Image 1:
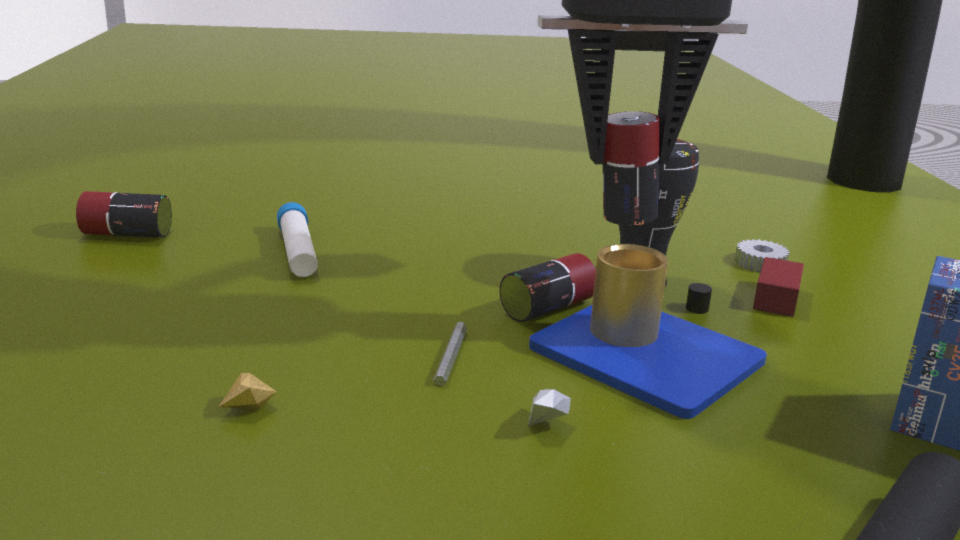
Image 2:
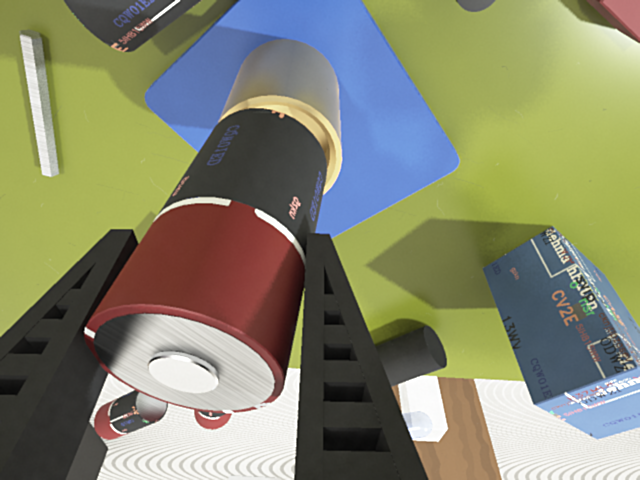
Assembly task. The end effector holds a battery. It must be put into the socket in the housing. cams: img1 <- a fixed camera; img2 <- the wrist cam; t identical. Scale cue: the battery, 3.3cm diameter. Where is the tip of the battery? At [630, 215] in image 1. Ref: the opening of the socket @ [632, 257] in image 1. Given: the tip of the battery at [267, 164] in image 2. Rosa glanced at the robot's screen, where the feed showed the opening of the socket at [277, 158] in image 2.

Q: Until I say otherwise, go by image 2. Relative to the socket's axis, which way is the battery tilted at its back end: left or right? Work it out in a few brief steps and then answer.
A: Leading end at [267, 164]
50 mm back along its center line: [207, 314]
If it were straight, that would be at [237, 316]
The difference has a component of 30.6 px left
At about 5.57 px/mm, that's 30.6 / 5.57 = 5.5 mm
Its back end leans asin(5.5 / 50) = 6° that way, so its leading end points right
=> left

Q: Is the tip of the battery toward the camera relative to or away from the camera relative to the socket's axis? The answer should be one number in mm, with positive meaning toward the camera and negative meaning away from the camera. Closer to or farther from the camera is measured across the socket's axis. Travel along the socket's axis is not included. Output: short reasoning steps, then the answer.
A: Image 2: leading end at [267, 164], socket at [277, 158]
Image 1: leading end at [630, 215], socket at [632, 257]
Let g be the gap along the axis, d the offset away from image 2's camera, and s the offset to the right in image 2
s ≈ -2.6 mm
In image 2 it looks 2.3 mm out along the axis: 0.54 g + 0.84 d + 0.01 s = 2.3
In image 1 it looks 24.8 mm out along the axis: 0.93 g - 0.37 d + 0.05 s = 24.8
Solving: g = 22.2 mm, d = -11.5 mm
=> +11.5

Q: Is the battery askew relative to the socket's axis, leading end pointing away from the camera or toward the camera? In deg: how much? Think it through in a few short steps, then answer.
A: If it were straight, the battery would be seen about 34° from end-on
It's seen about 36° from end-on
Its back end leans 36 - 34 = 2° away from the camera, so its leading end points toward the camera
=> toward, 2°

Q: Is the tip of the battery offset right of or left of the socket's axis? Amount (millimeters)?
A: left, 2.6 mm
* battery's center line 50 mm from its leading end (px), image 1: [630, 136]
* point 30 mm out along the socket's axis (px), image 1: [638, 210]
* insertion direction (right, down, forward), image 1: [-0.04, 0.92, 0.39]
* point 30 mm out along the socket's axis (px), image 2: [267, 216]
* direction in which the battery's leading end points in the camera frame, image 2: [0.13, -0.68, 0.72]
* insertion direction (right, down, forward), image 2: [0.01, -0.69, 0.73]
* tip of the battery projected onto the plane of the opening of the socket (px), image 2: [274, 125]
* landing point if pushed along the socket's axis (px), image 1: [626, 249]
